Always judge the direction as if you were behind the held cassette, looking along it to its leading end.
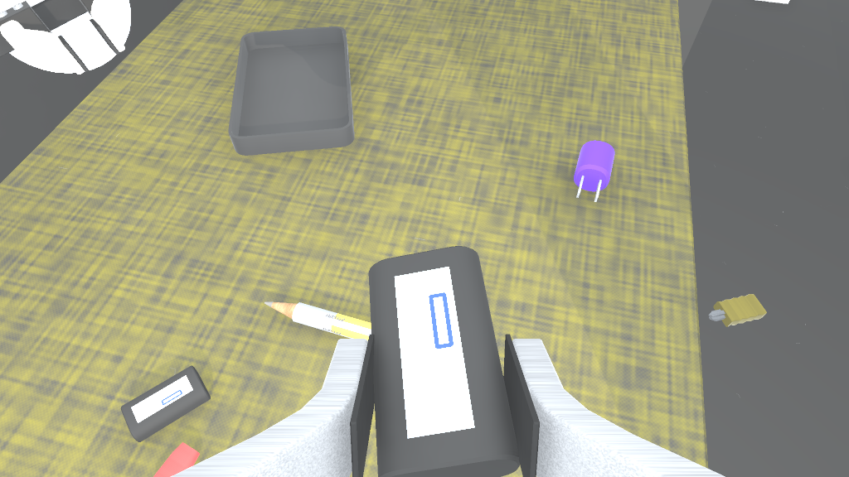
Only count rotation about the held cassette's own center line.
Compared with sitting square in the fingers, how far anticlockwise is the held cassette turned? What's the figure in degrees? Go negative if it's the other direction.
10
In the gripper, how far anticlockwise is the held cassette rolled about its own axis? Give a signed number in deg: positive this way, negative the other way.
10
